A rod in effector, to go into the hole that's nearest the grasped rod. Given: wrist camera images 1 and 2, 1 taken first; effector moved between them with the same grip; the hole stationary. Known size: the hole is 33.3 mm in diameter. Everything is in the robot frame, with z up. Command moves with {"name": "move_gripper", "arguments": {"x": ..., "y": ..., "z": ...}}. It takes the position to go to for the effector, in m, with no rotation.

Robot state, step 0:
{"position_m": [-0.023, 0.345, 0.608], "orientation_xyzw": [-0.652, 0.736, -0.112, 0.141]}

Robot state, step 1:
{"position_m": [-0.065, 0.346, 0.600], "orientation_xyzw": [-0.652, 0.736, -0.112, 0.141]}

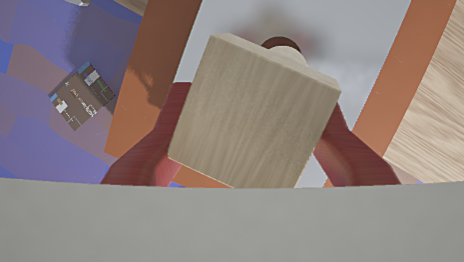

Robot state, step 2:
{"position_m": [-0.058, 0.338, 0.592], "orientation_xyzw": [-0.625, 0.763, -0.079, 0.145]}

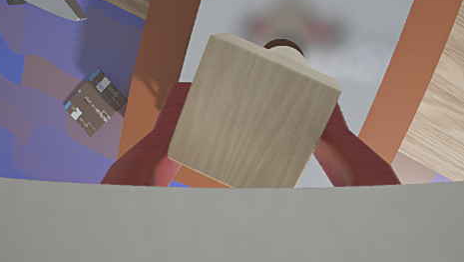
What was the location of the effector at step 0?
[-0.023, 0.345, 0.608]
